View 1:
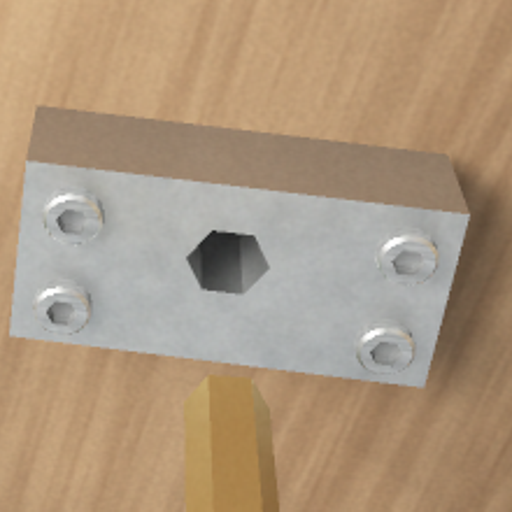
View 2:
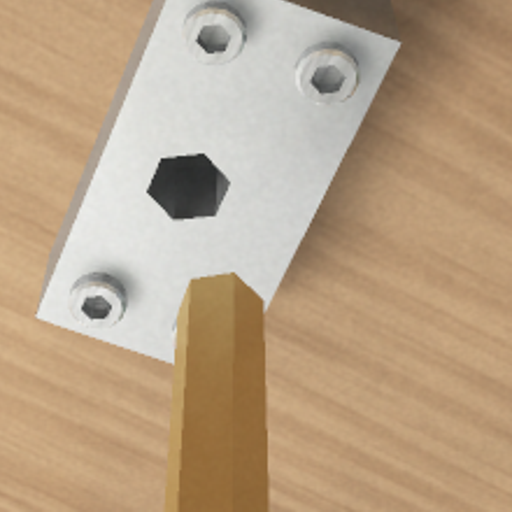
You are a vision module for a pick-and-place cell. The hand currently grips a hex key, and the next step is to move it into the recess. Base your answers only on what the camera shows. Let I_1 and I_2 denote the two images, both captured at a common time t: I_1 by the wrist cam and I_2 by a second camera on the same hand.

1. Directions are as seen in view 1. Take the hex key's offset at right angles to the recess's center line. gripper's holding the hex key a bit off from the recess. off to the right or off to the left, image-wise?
to the left
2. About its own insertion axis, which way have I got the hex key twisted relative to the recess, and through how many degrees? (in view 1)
Counterclockwise, through 4 degrees.
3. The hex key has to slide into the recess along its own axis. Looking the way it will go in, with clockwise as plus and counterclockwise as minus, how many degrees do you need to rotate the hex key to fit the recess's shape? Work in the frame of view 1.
+4°
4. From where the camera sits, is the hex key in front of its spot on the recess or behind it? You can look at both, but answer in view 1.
behind
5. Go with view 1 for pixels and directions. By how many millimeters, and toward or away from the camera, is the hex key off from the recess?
3.8 mm away from the camera.
